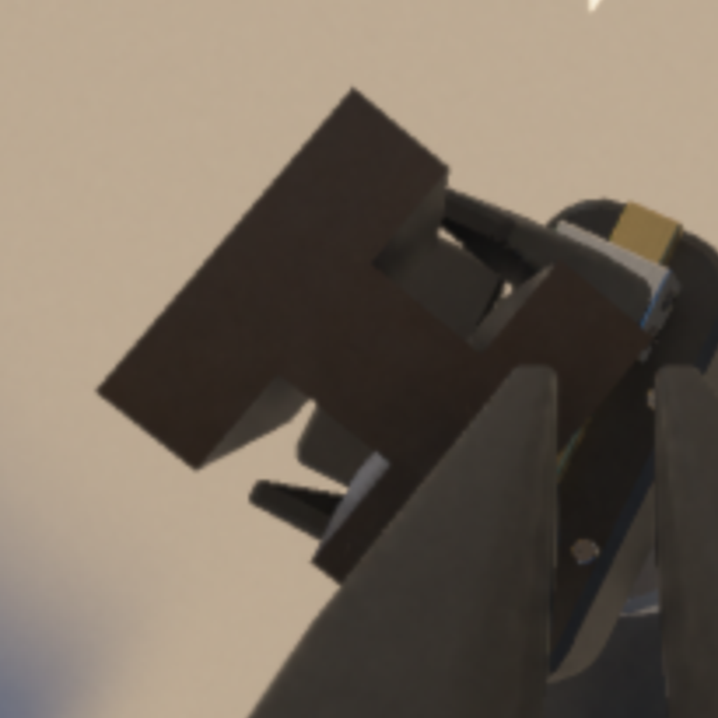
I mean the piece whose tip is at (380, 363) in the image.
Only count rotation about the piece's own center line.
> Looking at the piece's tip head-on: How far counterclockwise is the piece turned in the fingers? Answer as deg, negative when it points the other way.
-13
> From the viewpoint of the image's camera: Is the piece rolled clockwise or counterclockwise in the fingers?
clockwise
